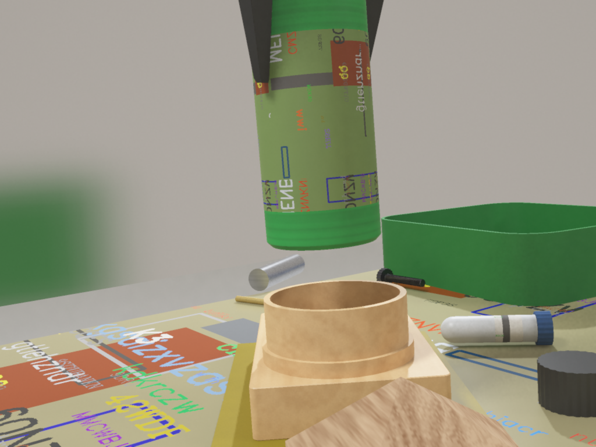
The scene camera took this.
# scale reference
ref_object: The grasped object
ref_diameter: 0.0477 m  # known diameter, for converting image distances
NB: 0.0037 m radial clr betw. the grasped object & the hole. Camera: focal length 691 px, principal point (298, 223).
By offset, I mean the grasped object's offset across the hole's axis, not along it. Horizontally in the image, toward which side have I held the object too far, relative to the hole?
The left.
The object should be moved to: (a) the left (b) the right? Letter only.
b
